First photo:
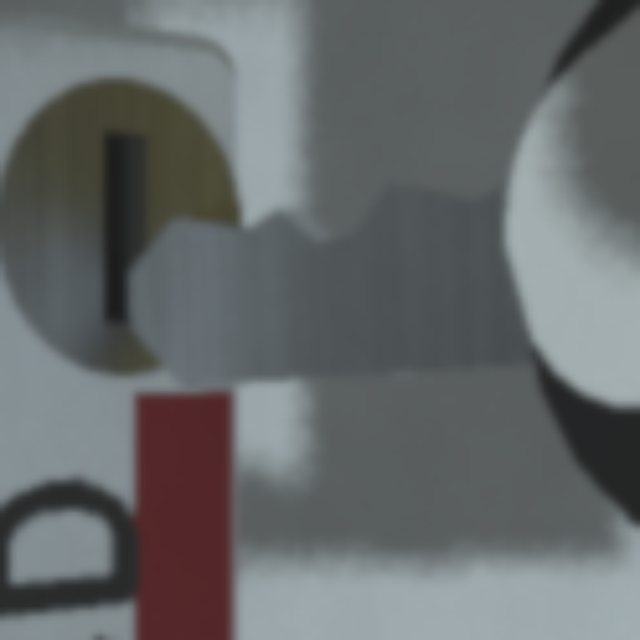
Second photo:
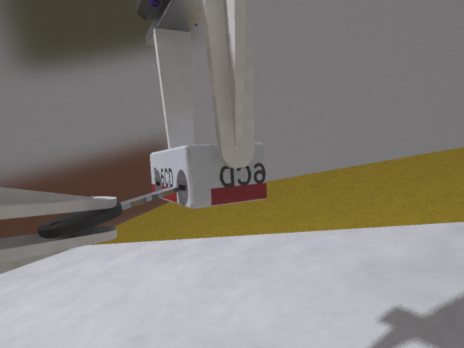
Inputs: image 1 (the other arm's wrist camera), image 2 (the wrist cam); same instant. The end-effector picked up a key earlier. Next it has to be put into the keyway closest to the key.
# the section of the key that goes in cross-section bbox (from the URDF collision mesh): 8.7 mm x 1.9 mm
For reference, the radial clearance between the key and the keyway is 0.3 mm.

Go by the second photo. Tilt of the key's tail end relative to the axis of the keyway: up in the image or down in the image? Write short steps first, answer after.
Tip at (177, 188)
50 mm back along its center line: (39, 232)
If it were straight, that would be at (34, 203)
The difference has a component of 29.4 px down in the image
At about 2.98 px/mm, that's 29.4 / 2.98 = 9.9 mm
Its tail end leans asin(9.9 / 50) = 11° that way, so its tip points up in the image
So: down

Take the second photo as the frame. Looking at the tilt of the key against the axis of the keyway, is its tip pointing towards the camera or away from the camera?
away

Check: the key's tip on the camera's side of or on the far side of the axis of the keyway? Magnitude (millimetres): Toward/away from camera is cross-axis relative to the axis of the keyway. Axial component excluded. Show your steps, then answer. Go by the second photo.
The second photo: tip at (177, 188), keyway at (182, 187)
The first photo: tip at (143, 300), keyway at (125, 227)
Let g be the gap along the axis, d the offset away from the second photo's camera, and s the offset downward in the second photo
s ≈ 0.1 mm
In the second photo it looks 1.9 mm out along the axis: 0.95 g + 0.3 d = 1.9
In the first photo it looks 3.6 mm across the axis (down is positive): 1.0 d = 3.6
Solving: g = 0.9 mm, d = 3.6 mm
So: 3.6 mm to the far side
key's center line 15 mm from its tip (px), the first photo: (391, 278)
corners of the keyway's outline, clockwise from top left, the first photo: (103, 130), (145, 134), (145, 322), (103, 321)
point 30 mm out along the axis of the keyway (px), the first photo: (575, 202)
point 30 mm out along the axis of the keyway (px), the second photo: (101, 196)
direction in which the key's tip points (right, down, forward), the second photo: [0.83, -0.27, 0.48]
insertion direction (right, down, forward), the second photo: [0.89, -0.08, 0.45]
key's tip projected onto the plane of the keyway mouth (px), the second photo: (179, 188)
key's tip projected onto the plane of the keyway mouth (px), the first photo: (131, 300)
